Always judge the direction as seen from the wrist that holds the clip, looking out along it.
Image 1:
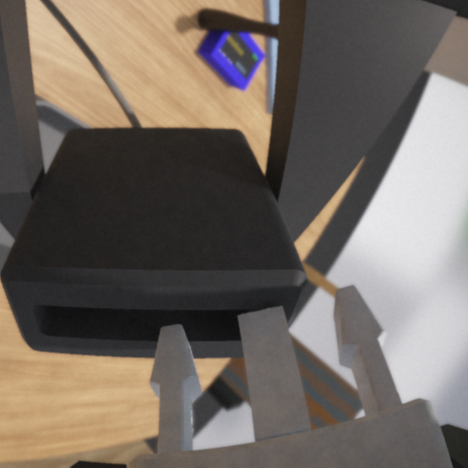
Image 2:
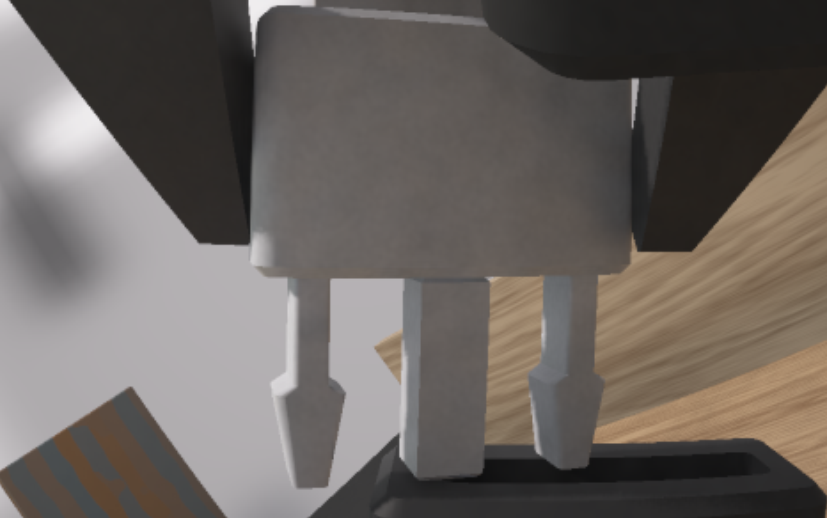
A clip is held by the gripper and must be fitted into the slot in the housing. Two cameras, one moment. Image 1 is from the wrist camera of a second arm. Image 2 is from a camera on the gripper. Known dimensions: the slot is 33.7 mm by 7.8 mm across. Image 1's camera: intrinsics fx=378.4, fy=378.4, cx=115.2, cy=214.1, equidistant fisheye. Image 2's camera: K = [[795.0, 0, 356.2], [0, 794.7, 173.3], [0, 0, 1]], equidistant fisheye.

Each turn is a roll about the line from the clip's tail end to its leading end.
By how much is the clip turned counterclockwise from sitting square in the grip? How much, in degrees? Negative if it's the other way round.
17
